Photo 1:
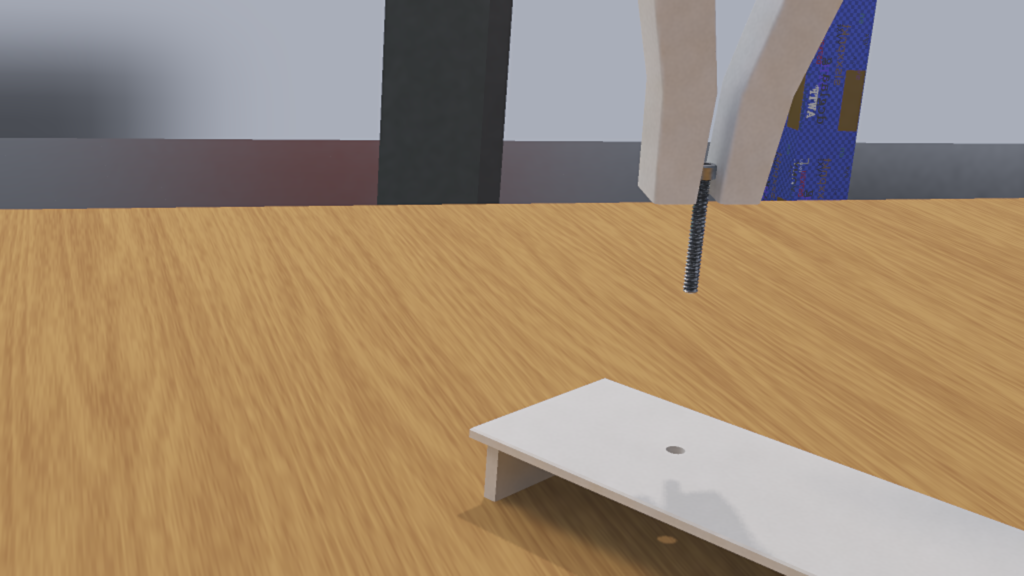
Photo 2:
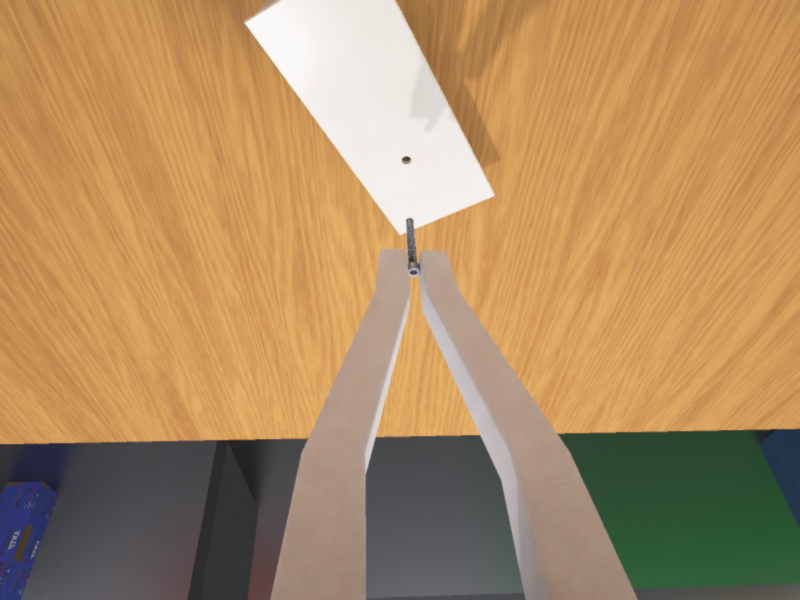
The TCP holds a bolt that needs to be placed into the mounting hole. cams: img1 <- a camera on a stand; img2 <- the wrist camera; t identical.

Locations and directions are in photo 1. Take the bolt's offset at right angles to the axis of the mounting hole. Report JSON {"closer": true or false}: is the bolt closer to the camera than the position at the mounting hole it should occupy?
{"closer": false}

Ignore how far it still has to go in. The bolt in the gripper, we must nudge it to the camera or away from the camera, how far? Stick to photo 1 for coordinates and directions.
To the camera, 1.8 mm.

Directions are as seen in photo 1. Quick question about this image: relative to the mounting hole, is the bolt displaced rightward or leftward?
It's displaced leftward.

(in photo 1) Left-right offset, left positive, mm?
0.7 mm

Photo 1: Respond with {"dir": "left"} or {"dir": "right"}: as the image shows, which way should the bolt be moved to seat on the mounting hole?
{"dir": "right"}
